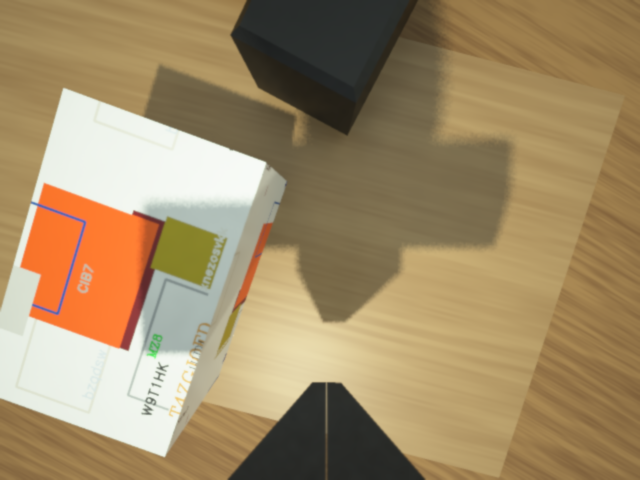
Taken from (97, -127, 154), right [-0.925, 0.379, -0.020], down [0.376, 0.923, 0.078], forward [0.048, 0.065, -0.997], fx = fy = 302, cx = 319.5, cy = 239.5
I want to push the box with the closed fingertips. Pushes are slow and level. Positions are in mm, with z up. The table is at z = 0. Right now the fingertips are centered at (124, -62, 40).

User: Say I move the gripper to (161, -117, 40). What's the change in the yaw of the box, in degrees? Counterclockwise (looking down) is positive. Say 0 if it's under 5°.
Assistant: 0

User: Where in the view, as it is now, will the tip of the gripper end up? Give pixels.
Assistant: (184, 304)

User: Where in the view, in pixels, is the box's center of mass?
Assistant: (160, 267)
